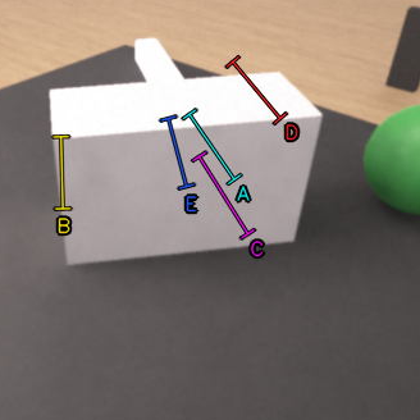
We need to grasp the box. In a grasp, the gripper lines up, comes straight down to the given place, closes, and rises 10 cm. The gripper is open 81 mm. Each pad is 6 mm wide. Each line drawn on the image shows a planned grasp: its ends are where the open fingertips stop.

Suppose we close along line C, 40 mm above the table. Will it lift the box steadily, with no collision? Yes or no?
No
